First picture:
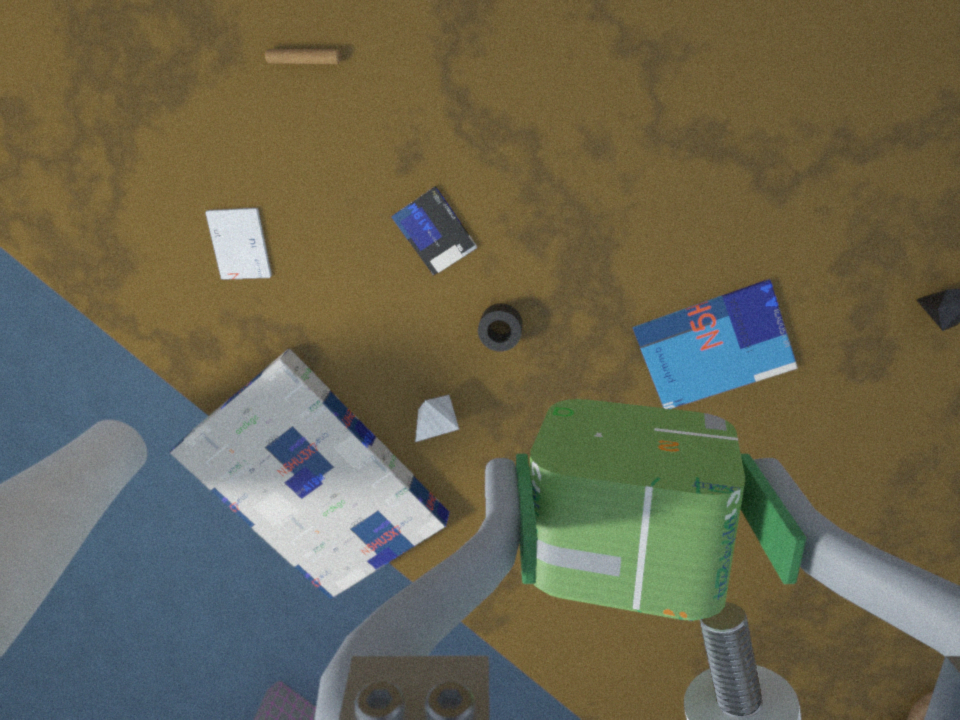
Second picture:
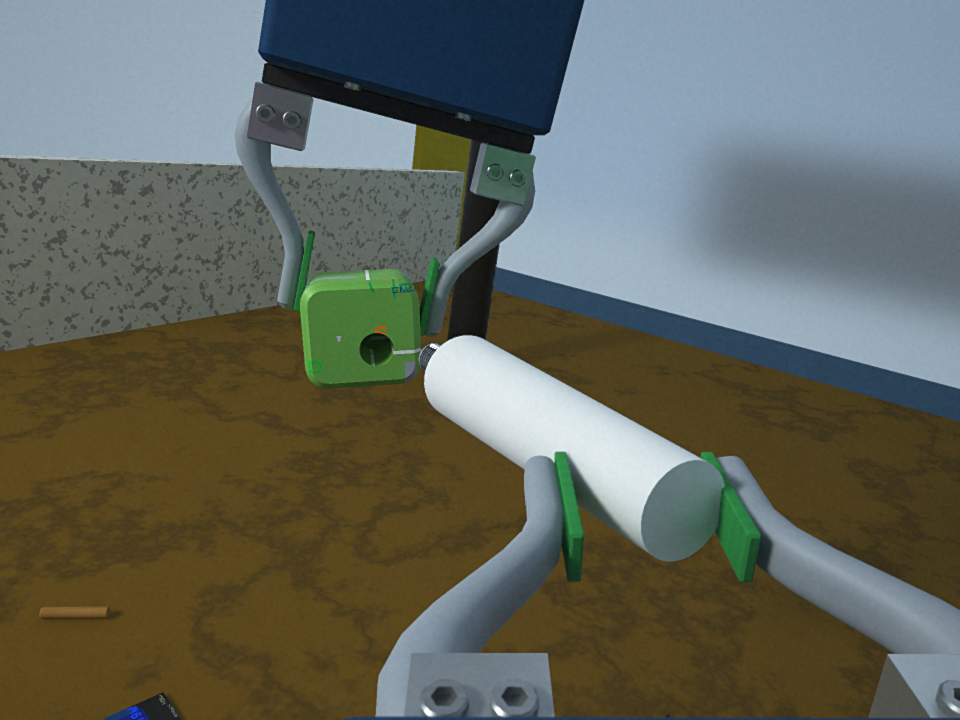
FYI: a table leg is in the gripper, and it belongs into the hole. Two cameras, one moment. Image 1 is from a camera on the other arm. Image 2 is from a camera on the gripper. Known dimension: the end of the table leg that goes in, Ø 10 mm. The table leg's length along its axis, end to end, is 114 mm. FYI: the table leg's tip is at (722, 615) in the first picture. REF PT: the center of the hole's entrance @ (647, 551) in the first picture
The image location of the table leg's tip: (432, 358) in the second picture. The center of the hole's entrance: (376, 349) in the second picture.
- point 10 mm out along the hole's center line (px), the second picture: (377, 357)
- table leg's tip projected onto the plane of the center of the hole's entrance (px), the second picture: (428, 348)
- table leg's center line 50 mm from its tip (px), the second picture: (508, 404)
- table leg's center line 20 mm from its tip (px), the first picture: (737, 690)
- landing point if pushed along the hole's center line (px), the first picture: (730, 562)
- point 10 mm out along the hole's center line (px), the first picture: (642, 590)
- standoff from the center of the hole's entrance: 13.3 mm

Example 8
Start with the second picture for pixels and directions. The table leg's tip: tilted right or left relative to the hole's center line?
left

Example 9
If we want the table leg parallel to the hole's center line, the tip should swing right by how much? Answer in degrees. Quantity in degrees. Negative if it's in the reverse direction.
16
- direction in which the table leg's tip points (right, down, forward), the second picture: [-0.44, -0.23, 0.87]

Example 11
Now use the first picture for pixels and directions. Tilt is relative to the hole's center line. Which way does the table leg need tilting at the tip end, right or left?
Right

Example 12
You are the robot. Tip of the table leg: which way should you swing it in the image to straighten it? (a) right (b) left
a
